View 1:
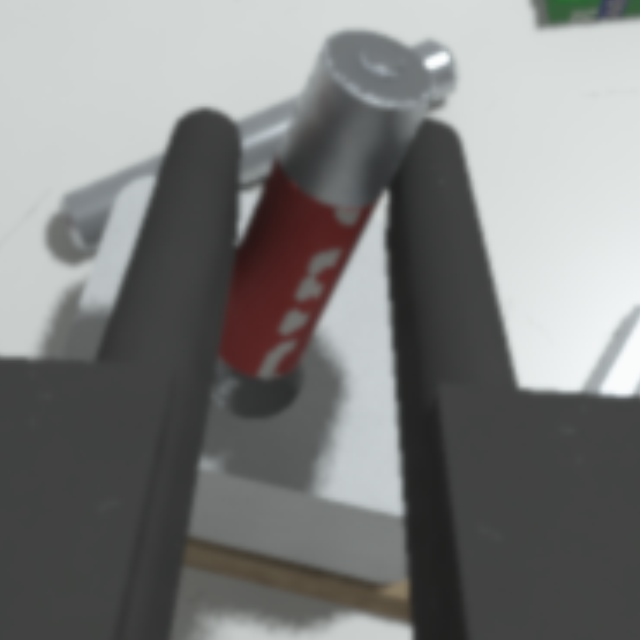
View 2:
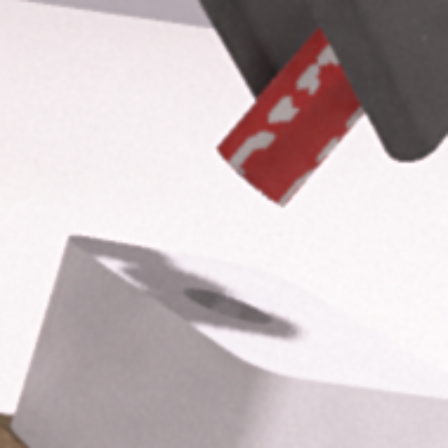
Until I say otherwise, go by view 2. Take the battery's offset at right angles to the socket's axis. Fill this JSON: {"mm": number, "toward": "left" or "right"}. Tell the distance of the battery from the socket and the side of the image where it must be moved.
{"mm": 2.6, "toward": "right"}
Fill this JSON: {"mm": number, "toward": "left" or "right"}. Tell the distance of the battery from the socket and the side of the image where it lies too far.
{"mm": 2.6, "toward": "left"}
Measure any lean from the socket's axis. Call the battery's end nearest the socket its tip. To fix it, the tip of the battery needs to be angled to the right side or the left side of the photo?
It needs to be angled to the right side.
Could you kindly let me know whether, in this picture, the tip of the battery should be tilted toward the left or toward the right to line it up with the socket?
The tip should be tilted toward the right.
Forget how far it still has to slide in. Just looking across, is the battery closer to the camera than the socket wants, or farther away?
closer
